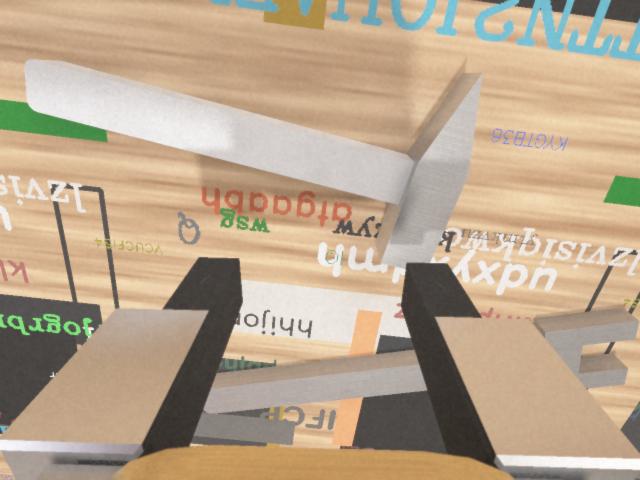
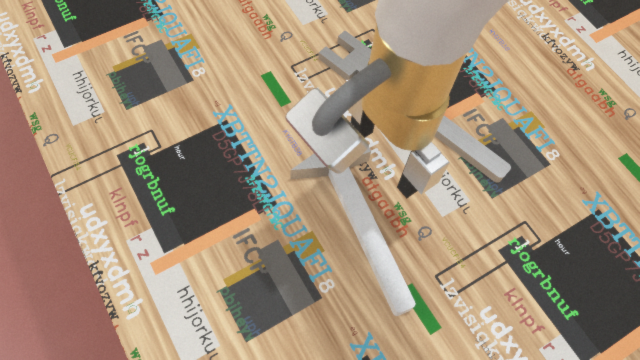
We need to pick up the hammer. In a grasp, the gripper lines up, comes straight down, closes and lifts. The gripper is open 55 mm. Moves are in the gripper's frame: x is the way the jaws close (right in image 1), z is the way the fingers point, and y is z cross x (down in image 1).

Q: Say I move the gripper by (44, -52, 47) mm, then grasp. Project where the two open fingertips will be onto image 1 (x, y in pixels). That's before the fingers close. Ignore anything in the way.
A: (366, 107) and (504, 110)

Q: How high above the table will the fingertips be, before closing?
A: 6 mm

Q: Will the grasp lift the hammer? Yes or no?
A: Yes
